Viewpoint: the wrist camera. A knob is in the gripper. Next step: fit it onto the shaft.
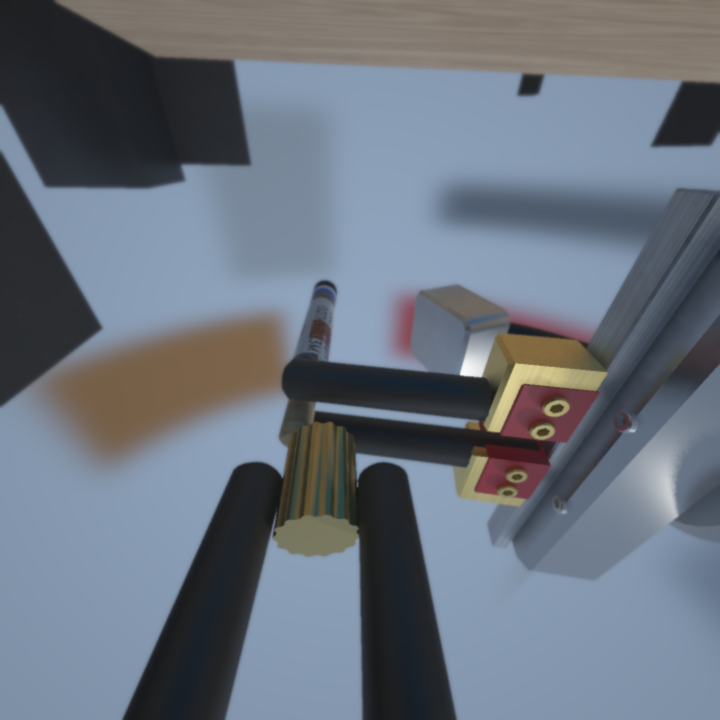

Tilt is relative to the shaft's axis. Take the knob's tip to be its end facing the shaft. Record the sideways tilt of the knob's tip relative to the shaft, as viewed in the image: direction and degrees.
Left, 2°
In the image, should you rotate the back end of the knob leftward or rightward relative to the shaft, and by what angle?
Leftward, 2°
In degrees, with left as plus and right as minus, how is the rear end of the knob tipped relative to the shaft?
-2°
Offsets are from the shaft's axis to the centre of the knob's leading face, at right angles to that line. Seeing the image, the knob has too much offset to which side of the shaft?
The right
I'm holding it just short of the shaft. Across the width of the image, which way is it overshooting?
To the right.
